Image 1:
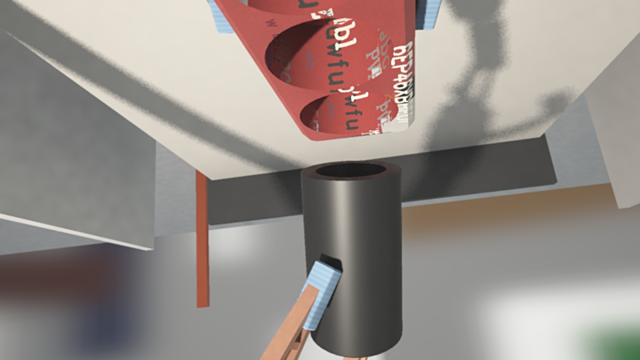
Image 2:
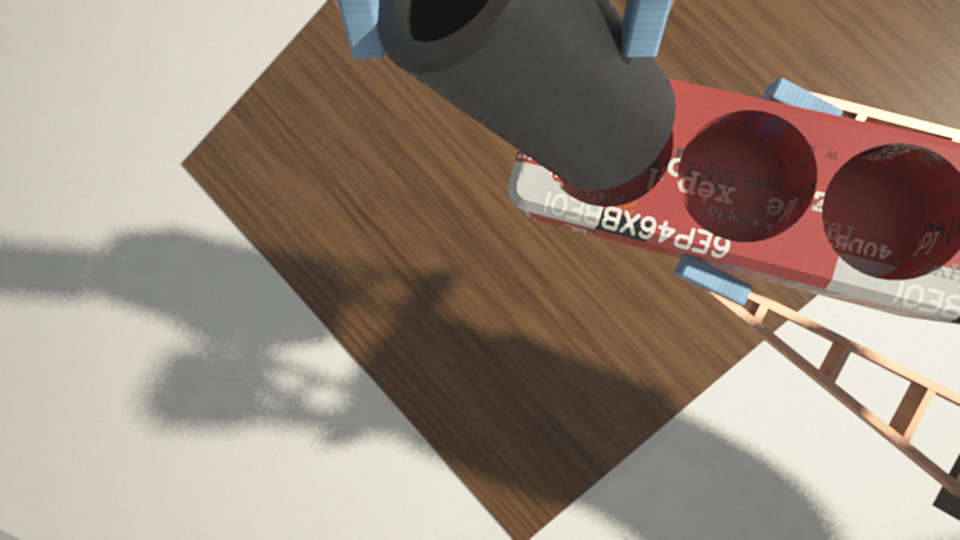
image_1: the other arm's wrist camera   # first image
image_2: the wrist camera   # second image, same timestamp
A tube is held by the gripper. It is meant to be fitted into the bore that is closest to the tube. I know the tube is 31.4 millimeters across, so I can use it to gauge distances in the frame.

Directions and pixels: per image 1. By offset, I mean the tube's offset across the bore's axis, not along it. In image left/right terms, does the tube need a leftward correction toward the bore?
No

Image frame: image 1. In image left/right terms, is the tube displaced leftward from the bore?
Yes

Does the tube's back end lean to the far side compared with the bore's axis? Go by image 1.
yes

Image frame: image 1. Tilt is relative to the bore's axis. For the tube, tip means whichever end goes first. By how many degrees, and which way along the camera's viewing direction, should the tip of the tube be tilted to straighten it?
29° away from the camera

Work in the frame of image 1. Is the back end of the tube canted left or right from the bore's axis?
left

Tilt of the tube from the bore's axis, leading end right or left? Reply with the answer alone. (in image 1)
right

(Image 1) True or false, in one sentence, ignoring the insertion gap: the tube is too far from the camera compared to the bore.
True, it is too far from the camera.
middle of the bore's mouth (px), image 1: (348, 115)
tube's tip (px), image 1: (350, 169)
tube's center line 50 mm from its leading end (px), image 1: (355, 314)
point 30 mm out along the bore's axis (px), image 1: (355, 206)
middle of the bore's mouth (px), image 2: (607, 143)
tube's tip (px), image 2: (605, 122)
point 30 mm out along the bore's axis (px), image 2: (611, 113)
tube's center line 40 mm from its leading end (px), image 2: (507, 29)
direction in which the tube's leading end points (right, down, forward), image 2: [0.58, 0.22, 0.79]
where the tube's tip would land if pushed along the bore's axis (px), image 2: (603, 139)
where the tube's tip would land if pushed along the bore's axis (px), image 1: (347, 116)
